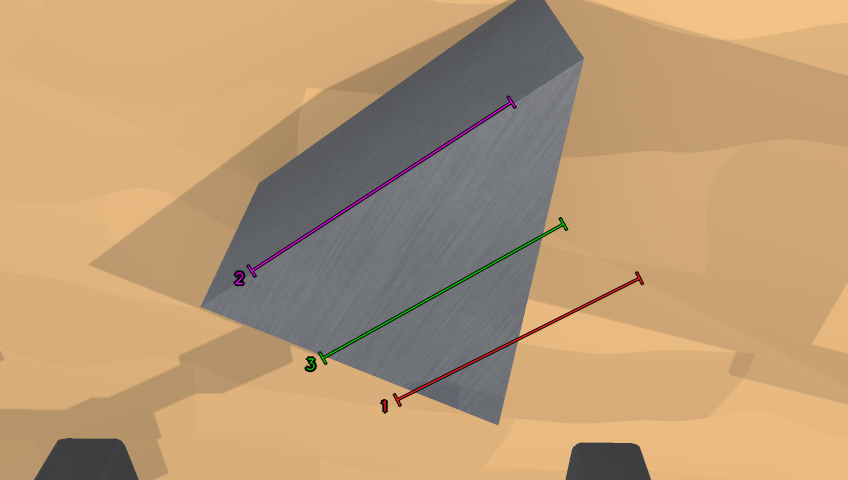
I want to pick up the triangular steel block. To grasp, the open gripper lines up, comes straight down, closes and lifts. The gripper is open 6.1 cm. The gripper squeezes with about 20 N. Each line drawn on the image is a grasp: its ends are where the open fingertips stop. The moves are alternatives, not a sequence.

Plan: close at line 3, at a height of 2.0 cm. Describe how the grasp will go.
It slips out of the fingers as they lift.

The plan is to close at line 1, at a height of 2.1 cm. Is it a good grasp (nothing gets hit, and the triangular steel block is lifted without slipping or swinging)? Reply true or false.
false
